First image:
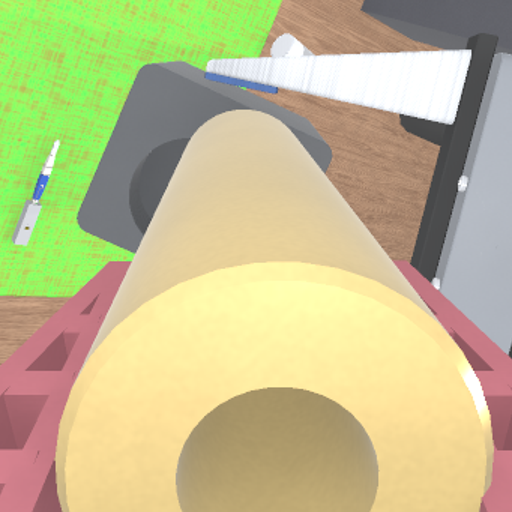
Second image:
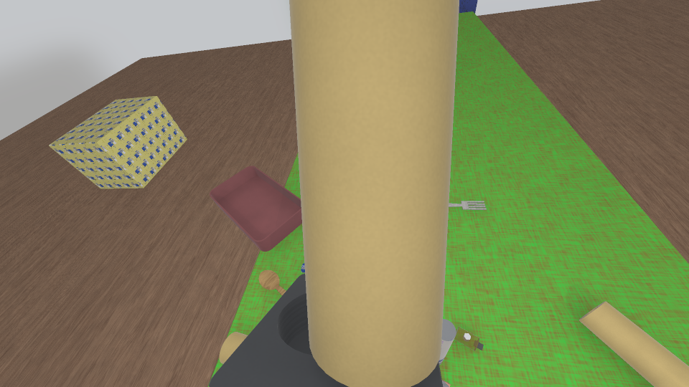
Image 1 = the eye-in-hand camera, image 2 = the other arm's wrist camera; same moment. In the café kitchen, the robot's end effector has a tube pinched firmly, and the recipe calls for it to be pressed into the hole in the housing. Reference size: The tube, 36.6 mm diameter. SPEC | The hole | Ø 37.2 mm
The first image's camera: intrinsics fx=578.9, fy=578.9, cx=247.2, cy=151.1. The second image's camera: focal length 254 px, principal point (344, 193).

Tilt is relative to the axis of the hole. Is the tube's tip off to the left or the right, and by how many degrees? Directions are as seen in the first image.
The left, 2°
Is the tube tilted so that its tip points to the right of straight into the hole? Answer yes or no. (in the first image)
no
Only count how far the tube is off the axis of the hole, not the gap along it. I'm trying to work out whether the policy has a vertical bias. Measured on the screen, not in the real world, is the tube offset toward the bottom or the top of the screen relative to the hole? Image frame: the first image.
Top
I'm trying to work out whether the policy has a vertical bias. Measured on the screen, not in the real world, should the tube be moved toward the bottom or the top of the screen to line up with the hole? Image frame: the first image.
Bottom
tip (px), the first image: (243, 171)
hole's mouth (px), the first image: (189, 198)
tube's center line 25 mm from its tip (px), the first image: (245, 191)
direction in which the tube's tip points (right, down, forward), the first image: [-0.03, -0.17, 0.99]
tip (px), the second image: (373, 331)
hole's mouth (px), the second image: (332, 314)
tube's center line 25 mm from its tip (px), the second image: (372, 250)
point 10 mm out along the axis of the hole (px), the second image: (331, 287)
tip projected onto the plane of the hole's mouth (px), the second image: (373, 343)
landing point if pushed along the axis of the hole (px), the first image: (244, 168)
